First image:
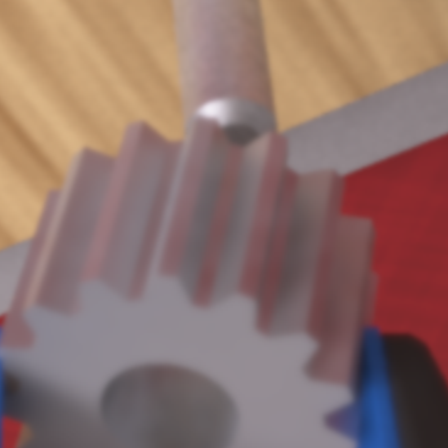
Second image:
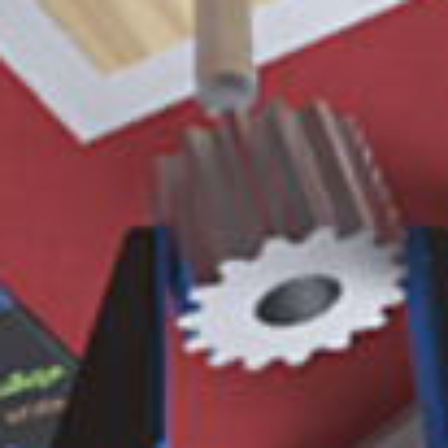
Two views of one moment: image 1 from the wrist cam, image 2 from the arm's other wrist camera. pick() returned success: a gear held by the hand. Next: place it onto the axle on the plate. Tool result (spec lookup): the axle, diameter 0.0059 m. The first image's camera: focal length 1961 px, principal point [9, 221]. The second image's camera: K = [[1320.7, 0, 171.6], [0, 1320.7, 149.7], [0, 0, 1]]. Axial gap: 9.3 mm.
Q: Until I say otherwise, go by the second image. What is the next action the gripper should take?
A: Tilt the gear's tail end 13 deg left and 6 deg toward the camera, pivoting on its leading end. Shift the gear 2.3 mm left. Then guide it straight on.
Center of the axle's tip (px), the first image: [232, 144]
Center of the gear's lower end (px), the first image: [207, 251]
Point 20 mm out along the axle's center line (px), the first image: [260, 389]
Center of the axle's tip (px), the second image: [226, 103]
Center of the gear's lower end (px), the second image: [254, 174]
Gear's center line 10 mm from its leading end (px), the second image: [285, 264]
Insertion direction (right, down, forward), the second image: [0.00, -0.72, 0.70]
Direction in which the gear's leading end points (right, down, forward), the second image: [-0.22, -0.76, 0.62]
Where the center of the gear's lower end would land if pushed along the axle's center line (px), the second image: [250, 103]
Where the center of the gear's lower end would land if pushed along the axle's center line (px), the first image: [197, 144]
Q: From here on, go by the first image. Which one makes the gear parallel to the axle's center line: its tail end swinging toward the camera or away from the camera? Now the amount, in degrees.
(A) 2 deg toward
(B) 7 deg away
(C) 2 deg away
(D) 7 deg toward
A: B
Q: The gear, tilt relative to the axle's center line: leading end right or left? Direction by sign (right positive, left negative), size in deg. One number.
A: +12
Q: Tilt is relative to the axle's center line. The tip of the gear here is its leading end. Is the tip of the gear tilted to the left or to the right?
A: The tip is tilted to the right.
